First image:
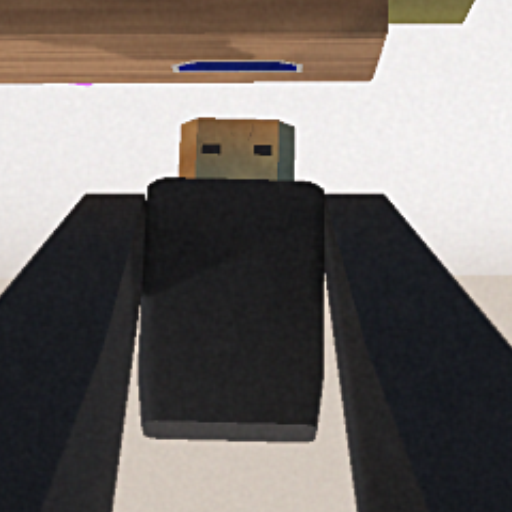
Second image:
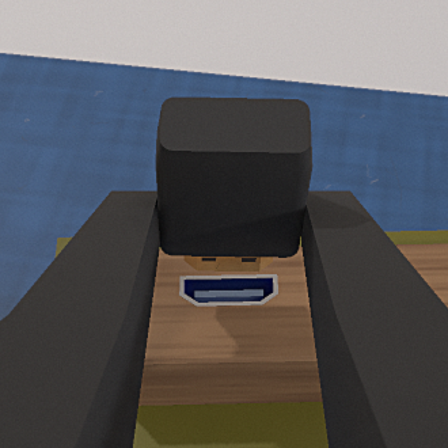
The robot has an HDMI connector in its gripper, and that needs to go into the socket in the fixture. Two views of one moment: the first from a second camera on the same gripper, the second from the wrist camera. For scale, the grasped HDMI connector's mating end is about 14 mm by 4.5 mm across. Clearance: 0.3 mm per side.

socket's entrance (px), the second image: (228, 290)
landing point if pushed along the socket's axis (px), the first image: (237, 66)
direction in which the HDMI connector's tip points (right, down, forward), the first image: [0.03, -0.92, 0.40]
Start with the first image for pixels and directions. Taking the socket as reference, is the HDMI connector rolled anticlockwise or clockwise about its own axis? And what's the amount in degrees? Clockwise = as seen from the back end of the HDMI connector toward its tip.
clockwise, 2°
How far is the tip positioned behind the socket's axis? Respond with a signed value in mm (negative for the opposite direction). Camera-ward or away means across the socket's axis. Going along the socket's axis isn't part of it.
0.0
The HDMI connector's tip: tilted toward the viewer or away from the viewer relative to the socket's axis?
away
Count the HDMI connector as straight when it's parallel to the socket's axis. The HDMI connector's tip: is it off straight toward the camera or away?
Away, by 16°.
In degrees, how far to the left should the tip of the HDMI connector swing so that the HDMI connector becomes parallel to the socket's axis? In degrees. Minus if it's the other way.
1
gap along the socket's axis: 7.4 mm
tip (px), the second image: (228, 259)
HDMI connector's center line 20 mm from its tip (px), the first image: (233, 279)
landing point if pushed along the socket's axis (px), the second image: (228, 290)
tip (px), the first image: (237, 125)
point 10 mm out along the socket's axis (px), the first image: (237, 146)
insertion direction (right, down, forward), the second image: [0.00, 0.73, 0.69]
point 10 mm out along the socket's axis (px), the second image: (228, 247)
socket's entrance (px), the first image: (237, 66)
